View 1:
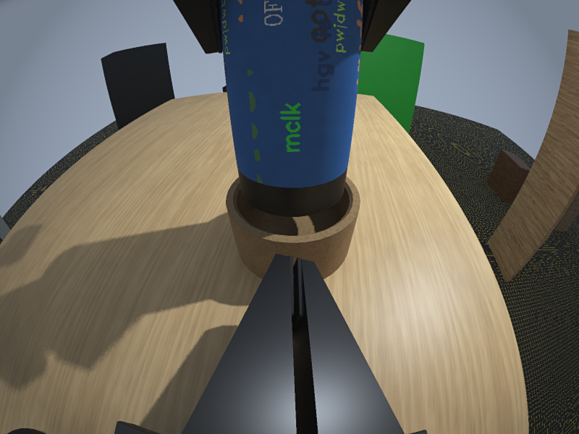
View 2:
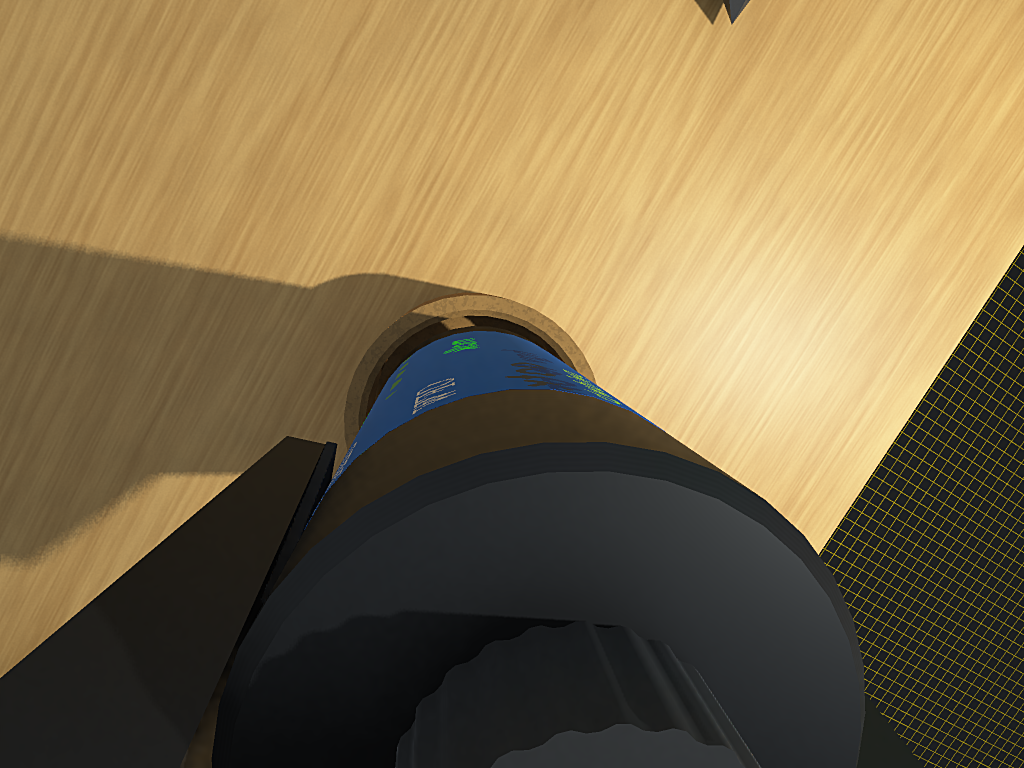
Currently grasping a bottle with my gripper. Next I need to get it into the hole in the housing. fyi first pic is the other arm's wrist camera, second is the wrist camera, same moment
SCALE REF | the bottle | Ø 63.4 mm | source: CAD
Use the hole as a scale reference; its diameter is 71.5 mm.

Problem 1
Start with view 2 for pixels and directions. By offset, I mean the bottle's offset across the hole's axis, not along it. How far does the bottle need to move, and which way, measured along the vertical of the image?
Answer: 1.3 mm toward the bottom
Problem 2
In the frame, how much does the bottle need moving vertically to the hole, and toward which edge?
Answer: 1.3 mm, toward the bottom edge
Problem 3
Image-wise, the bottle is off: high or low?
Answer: High
